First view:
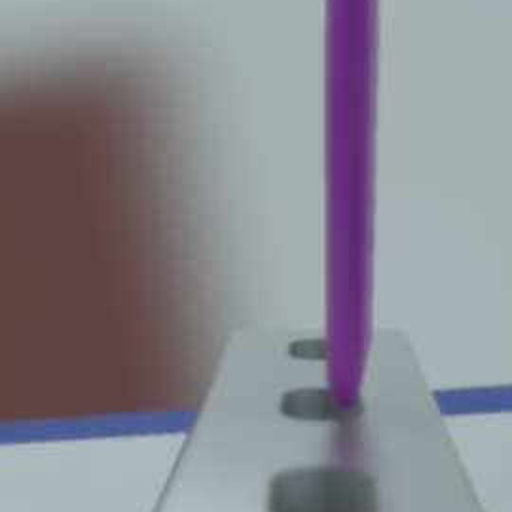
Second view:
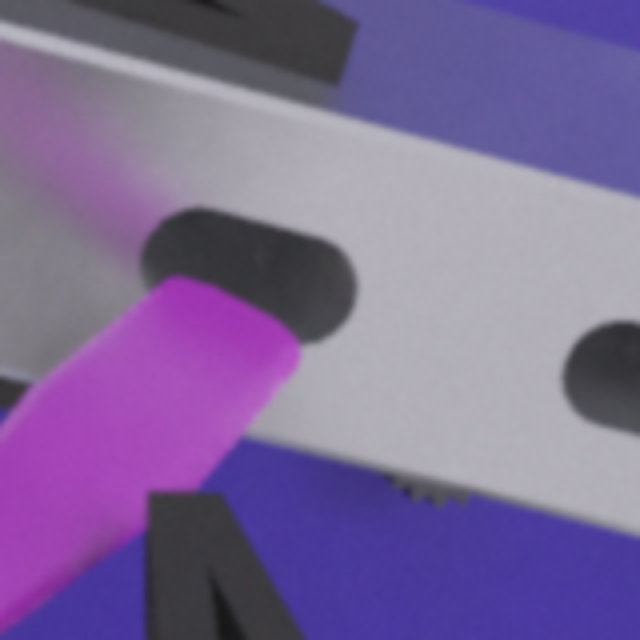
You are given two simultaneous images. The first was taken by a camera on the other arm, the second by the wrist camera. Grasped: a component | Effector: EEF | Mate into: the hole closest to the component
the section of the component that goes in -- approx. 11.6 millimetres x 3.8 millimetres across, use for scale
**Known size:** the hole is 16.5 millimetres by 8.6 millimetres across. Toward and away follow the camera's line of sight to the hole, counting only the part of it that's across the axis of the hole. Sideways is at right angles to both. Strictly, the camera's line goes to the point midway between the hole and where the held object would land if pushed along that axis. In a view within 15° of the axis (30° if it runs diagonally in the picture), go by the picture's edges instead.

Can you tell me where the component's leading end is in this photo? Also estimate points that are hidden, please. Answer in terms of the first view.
[348, 391]

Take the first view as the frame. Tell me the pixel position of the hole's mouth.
[322, 403]

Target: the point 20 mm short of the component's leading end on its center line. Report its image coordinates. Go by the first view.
[350, 208]

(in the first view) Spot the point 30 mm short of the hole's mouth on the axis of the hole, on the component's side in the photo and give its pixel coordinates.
[322, 100]

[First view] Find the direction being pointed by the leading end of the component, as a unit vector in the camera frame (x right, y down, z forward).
[0.01, 0.81, 0.59]

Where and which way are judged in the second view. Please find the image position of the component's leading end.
[239, 317]

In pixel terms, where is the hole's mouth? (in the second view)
[249, 277]

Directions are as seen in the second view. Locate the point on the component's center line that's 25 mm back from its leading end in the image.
[156, 397]

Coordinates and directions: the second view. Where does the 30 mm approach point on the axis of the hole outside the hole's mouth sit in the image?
[305, 420]

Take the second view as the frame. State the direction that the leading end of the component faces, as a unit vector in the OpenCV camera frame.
[0.26, -0.28, 0.93]

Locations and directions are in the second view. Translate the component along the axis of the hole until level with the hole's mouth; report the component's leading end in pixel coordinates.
[237, 312]

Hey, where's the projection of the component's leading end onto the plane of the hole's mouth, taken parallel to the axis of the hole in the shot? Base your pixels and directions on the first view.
[348, 403]

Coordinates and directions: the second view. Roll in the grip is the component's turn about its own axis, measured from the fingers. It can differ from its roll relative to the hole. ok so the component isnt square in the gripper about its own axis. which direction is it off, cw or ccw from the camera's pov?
cw

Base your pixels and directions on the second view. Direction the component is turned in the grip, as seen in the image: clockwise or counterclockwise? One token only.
clockwise

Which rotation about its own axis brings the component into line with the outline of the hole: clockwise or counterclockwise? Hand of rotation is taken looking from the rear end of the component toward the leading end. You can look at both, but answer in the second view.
Counterclockwise

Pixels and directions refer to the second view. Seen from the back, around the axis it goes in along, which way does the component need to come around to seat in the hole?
Counterclockwise

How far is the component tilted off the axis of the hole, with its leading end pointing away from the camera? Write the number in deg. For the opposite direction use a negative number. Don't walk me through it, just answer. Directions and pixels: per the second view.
12

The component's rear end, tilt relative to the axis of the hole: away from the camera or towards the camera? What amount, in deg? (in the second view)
Towards, 12°

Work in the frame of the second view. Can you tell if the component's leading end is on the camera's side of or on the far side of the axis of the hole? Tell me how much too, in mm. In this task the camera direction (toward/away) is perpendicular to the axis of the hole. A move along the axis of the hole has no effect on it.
Far side, 2.1 mm

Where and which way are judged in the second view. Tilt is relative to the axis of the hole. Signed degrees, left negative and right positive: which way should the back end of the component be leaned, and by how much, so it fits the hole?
+15°
